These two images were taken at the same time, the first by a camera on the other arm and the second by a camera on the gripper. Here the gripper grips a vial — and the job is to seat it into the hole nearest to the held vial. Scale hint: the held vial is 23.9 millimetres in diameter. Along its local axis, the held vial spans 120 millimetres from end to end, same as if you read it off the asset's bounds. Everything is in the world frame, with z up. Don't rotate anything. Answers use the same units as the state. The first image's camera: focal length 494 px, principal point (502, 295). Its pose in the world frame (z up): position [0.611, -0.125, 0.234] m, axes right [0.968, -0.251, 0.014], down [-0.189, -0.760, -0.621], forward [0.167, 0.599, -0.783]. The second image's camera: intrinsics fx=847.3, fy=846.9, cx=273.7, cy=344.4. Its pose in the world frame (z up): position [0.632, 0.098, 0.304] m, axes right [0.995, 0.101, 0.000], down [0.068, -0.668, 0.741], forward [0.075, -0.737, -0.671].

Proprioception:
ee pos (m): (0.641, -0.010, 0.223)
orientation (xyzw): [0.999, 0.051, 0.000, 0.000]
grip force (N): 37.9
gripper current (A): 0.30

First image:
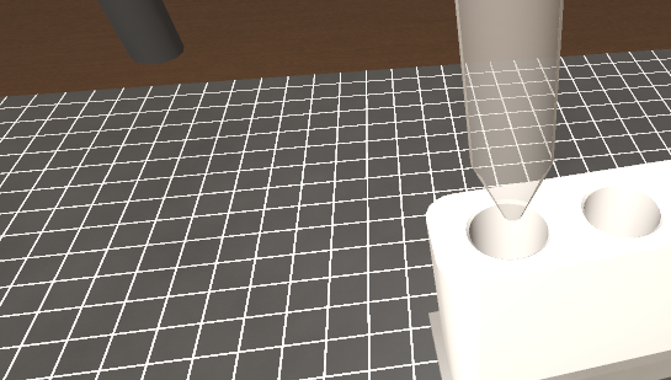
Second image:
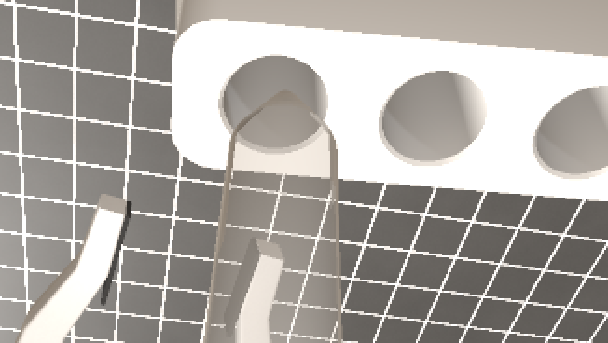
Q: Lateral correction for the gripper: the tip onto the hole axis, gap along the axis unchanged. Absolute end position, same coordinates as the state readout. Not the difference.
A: (0.639, -0.013, 0.223)
